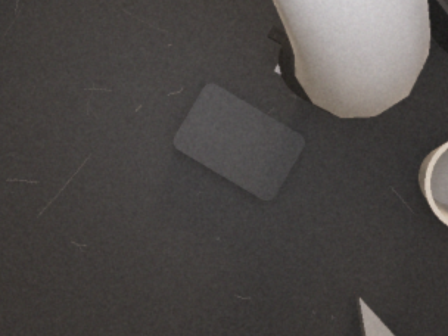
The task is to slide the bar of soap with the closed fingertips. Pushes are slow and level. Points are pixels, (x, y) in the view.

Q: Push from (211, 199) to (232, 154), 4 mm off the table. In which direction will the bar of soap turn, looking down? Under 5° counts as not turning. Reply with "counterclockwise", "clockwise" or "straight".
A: straight

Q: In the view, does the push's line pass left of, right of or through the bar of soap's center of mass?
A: Through it

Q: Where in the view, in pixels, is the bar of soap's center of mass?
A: (238, 141)

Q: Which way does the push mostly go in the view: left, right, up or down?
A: up
